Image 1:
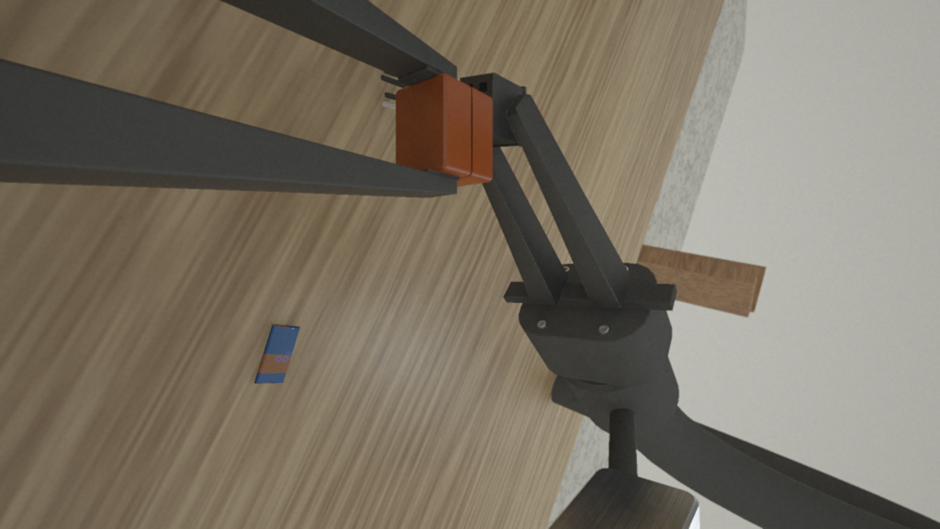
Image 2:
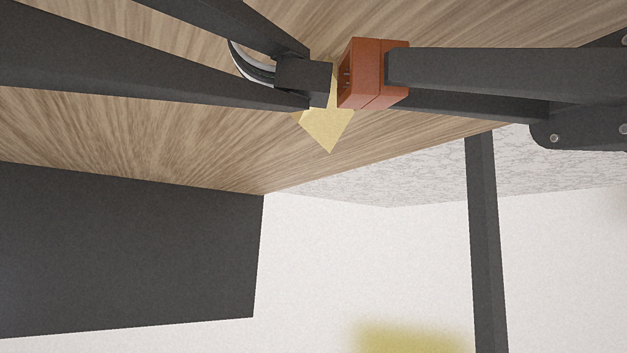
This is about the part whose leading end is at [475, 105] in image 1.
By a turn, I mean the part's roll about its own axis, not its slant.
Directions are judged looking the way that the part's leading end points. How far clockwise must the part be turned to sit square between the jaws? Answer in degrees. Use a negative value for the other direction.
6
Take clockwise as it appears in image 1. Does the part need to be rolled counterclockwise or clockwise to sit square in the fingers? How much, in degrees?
6° counterclockwise
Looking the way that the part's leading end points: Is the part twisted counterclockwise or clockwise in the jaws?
counterclockwise
